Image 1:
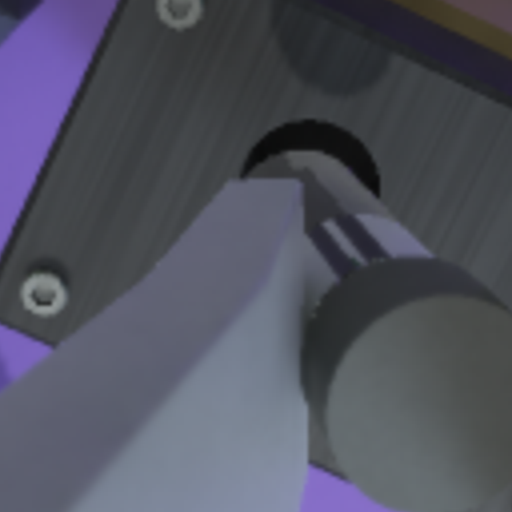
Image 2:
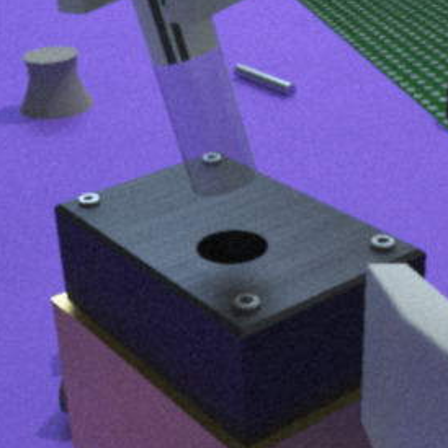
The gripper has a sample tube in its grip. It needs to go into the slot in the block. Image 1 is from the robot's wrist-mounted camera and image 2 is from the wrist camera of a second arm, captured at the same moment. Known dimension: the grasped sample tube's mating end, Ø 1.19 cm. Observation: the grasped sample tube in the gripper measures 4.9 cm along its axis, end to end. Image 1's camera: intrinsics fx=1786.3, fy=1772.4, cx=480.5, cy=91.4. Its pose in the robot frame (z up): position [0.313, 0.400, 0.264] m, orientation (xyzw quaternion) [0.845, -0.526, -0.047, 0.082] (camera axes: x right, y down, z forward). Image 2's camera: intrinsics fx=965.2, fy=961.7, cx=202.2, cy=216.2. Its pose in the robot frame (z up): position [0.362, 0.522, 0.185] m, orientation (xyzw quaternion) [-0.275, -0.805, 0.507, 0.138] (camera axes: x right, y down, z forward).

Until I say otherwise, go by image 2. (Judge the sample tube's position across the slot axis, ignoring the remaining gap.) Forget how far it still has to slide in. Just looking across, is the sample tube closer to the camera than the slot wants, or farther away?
closer

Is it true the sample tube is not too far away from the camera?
Yes

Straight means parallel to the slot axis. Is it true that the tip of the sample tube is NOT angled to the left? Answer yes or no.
yes

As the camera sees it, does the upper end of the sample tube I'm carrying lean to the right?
No

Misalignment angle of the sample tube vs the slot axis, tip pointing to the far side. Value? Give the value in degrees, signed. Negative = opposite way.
-7
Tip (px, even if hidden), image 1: [297, 213]
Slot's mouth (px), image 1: [310, 188]
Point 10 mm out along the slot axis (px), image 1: [300, 215]
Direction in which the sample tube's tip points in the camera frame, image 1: [-0.28, -0.18, 0.94]
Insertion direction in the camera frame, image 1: [-0.01, -0.19, 0.98]
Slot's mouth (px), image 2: [232, 246]
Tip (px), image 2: [226, 184]
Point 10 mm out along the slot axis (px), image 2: [229, 197]
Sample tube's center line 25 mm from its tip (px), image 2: [184, 49]
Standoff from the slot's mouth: 1.31 cm
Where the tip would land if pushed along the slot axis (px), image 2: [229, 248]
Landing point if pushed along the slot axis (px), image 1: [310, 178]

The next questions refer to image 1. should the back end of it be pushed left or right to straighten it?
left

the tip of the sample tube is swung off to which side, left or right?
left
